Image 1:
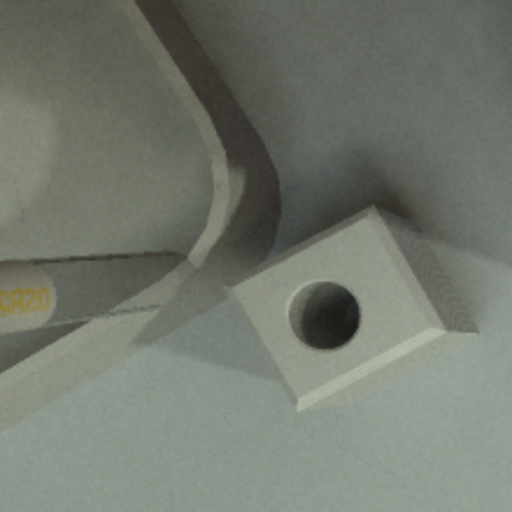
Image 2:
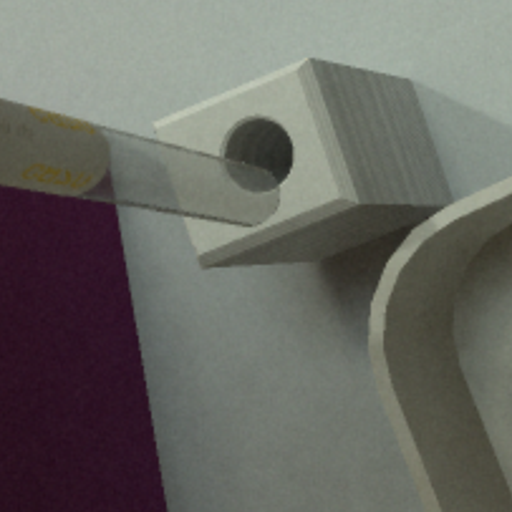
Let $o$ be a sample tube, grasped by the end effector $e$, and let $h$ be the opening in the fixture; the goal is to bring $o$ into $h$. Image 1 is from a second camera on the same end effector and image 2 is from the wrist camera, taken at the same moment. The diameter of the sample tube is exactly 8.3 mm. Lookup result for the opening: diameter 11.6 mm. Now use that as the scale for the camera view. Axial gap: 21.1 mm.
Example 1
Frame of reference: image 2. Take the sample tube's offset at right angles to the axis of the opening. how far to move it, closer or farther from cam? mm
farther, 14.4 mm
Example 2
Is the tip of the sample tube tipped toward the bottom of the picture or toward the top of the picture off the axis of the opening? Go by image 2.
down
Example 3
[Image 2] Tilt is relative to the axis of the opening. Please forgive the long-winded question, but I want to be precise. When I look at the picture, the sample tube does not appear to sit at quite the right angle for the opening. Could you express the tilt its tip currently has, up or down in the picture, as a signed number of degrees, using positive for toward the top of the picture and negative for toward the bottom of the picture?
-6°
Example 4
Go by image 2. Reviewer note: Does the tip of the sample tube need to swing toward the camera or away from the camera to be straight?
The tip needs to swing 4° toward the camera.
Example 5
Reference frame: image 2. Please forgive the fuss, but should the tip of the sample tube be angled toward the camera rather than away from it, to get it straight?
Yes
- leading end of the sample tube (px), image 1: (173, 278)
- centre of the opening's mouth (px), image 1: (323, 315)
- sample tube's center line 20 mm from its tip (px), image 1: (95, 286)
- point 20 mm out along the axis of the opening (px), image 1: (281, 311)
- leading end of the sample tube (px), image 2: (253, 197)
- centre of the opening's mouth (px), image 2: (257, 155)
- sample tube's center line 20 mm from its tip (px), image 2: (161, 177)
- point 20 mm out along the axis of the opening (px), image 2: (165, 148)
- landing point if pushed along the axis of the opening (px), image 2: (341, 199)
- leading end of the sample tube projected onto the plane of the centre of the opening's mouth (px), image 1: (230, 286)
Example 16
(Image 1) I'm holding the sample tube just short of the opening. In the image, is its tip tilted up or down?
Up
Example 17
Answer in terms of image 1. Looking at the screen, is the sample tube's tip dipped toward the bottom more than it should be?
No
